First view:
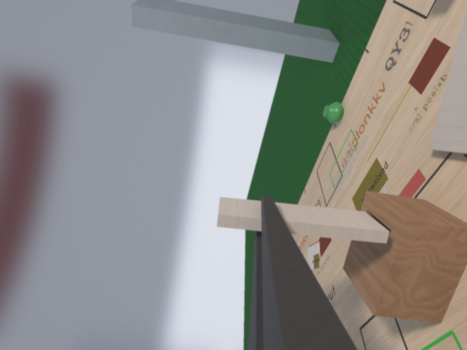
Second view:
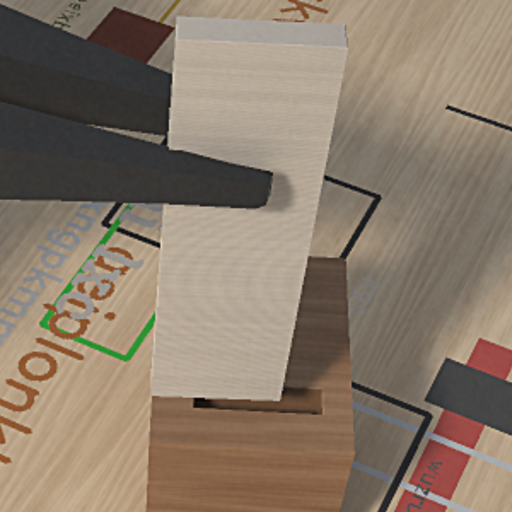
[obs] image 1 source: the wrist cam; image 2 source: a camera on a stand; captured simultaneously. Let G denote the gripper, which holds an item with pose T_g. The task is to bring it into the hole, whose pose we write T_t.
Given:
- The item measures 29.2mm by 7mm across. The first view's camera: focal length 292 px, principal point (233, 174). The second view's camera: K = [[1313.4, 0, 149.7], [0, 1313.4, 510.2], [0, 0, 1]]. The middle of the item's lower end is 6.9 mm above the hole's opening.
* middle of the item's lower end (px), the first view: (375, 226)
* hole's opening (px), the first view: (375, 224)
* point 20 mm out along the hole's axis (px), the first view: (345, 220)
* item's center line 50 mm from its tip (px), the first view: (290, 217)
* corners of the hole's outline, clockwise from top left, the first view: (366, 209), (390, 230), (386, 242), (363, 220)
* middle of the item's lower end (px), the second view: (215, 387)
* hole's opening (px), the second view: (258, 397)
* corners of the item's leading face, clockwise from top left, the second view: (151, 373), (278, 378), (279, 401), (150, 396)
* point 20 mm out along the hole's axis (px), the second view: (266, 341)
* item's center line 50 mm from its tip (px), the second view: (237, 218)
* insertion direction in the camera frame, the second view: [-0.03, 0.55, 0.83]
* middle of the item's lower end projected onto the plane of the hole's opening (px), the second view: (213, 406)
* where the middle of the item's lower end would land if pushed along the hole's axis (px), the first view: (386, 227)
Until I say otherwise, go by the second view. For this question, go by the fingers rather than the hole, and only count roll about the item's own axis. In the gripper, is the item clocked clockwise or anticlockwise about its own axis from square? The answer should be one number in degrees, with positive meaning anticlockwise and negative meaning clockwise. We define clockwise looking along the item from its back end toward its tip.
16
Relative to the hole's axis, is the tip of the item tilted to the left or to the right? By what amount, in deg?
left, 1°
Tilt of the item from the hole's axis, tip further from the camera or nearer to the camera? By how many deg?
nearer, 3°
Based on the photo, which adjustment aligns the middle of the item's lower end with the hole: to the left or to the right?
right
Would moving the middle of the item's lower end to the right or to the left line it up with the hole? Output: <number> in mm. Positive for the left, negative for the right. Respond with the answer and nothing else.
-10.1
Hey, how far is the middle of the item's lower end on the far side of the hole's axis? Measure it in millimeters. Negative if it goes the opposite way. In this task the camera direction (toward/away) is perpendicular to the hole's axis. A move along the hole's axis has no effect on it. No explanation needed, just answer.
-4.1
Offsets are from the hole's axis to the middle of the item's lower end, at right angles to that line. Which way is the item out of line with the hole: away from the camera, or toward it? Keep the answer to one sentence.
It is out of line toward the camera.
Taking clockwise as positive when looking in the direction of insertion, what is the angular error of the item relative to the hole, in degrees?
-2°
